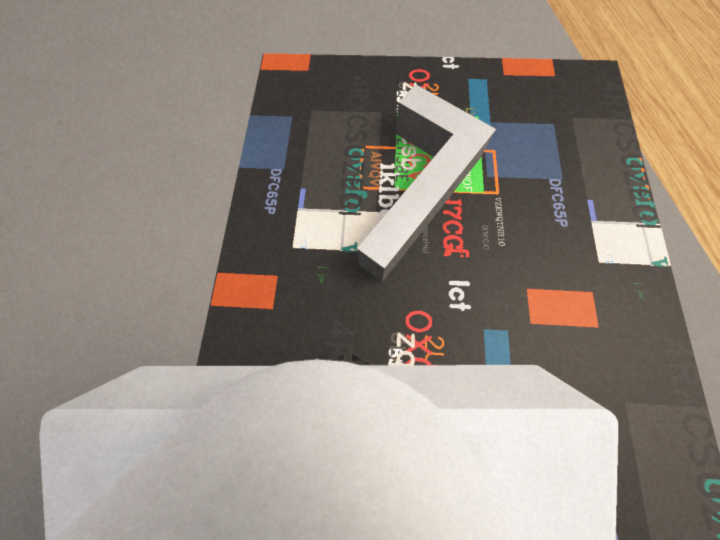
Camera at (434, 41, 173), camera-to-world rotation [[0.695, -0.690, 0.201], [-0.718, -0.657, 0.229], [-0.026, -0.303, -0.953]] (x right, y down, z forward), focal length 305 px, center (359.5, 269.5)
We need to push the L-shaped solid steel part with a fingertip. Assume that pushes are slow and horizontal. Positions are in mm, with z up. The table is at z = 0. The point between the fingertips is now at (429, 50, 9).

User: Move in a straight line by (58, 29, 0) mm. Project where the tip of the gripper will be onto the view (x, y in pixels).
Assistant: (384, 248)

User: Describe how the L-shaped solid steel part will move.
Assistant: It slides along with almost no turn.

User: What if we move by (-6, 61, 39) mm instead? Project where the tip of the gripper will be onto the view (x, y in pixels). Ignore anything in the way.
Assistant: (235, 268)

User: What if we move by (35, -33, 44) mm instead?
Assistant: (469, 351)
